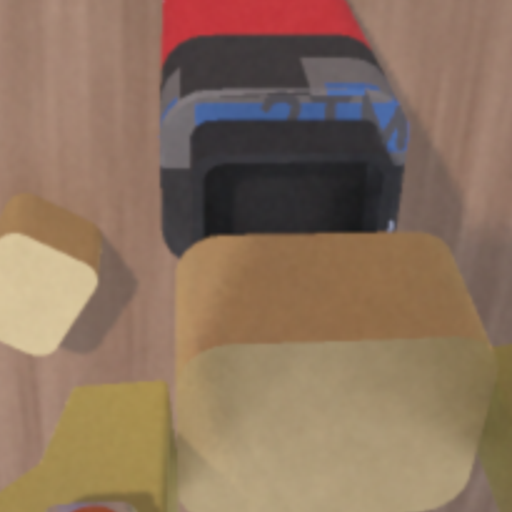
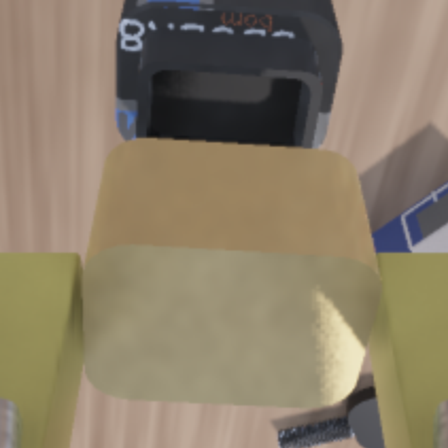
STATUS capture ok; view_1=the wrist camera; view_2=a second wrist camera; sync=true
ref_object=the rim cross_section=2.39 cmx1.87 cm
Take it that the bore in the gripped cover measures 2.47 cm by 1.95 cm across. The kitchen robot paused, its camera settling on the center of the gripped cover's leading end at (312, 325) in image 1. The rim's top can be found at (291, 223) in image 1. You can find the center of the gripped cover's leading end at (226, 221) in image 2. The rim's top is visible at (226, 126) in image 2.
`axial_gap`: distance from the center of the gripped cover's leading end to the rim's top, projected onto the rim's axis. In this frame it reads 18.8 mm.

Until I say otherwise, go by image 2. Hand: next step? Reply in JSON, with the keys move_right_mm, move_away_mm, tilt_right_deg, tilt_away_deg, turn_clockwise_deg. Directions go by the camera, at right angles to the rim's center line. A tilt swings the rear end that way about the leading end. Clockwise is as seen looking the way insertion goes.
{"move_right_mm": 0.1, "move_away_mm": 0.2, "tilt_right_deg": 0, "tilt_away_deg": 0, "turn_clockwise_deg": 0}
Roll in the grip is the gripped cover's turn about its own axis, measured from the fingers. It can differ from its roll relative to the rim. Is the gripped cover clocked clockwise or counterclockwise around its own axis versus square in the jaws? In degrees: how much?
5° clockwise
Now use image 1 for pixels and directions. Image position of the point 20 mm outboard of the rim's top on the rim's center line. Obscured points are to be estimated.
(313, 331)
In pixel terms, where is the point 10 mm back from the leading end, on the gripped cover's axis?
(325, 392)
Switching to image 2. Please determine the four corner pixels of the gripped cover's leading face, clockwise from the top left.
(103, 133), (365, 150), (331, 295), (104, 283)
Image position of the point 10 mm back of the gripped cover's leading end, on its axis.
(226, 287)
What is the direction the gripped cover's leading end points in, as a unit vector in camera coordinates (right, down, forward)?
[0.00, -0.58, 0.81]
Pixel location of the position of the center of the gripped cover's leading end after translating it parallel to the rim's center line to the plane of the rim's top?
(225, 125)
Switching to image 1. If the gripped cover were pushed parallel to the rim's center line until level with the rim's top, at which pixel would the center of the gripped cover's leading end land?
(292, 225)
